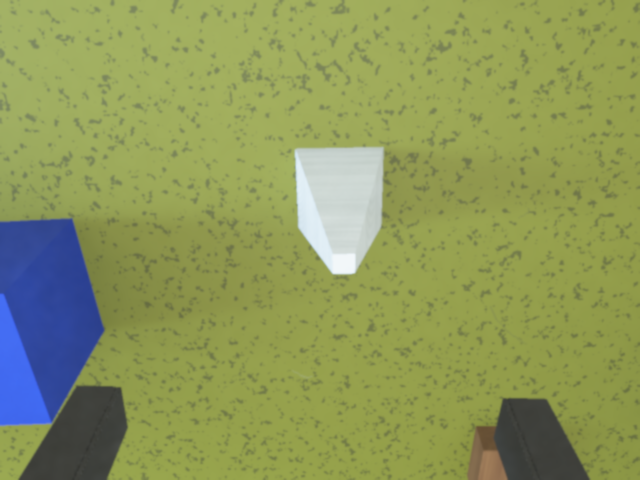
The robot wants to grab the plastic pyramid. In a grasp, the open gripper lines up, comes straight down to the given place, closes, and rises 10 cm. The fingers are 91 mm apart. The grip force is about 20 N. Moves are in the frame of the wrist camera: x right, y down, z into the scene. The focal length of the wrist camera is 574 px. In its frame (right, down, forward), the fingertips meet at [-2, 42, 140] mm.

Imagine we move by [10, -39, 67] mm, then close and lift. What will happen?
It's held firmly, and lifts cleanly.

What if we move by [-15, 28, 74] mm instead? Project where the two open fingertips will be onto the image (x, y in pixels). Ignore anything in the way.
[151, 423] and [394, 430]

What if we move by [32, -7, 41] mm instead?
[270, 348] and [557, 356]

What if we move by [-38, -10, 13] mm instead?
[0, 355] and [340, 365]
